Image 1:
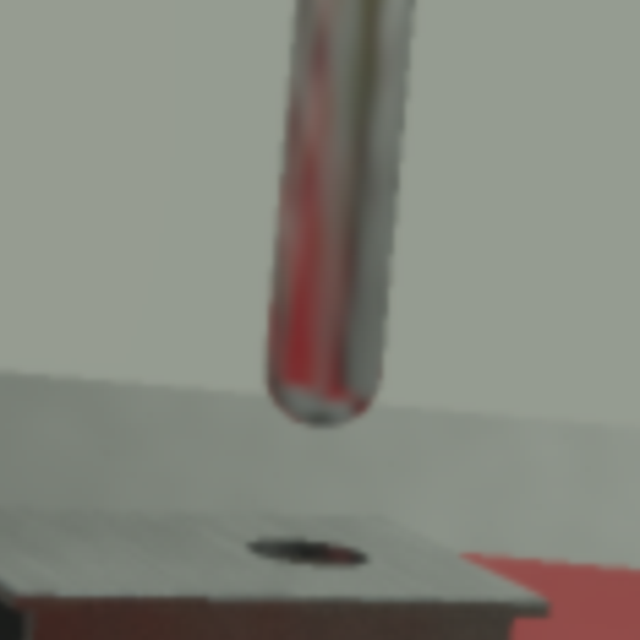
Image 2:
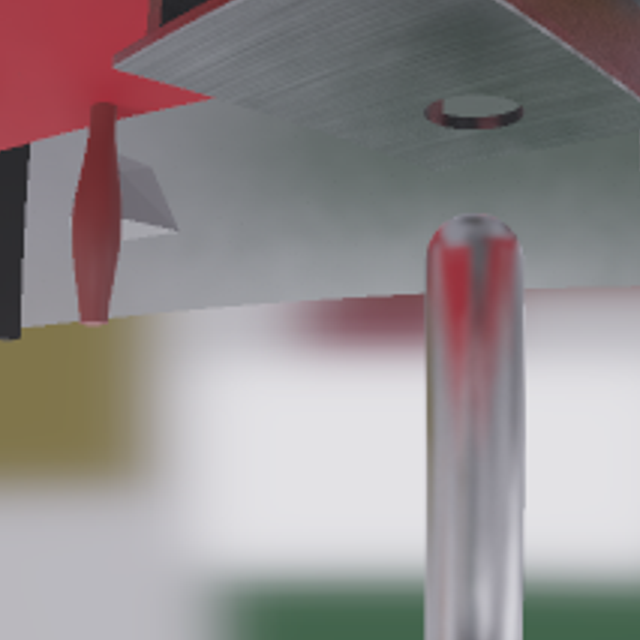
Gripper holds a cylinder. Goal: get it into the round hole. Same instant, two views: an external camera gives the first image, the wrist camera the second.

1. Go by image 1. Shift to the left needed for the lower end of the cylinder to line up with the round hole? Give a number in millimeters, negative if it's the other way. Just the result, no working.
-0.3
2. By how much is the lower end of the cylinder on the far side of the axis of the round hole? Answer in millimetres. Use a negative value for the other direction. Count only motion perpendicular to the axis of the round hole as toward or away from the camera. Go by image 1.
-0.2
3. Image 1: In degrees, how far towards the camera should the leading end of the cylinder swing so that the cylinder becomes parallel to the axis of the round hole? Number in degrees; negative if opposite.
0
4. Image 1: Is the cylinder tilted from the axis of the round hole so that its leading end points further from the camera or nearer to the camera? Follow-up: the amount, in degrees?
0°
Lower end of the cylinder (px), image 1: (317, 426)
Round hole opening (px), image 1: (308, 552)
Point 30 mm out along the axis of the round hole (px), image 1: (331, 306)
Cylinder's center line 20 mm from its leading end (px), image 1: (332, 261)
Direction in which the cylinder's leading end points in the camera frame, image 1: [-0.06, 0.99, 0.11]
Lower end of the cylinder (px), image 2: (474, 215)
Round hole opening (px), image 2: (474, 113)
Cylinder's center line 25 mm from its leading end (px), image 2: (475, 393)
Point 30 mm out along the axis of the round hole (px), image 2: (476, 317)
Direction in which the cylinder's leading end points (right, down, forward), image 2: [0.00, -1.00, -0.06]
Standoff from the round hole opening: 15.4 mm
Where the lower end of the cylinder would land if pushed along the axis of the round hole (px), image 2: (472, 112)
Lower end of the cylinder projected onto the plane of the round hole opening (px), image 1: (306, 553)
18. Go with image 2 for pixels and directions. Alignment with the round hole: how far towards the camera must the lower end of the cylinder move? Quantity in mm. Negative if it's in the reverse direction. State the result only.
-0.2
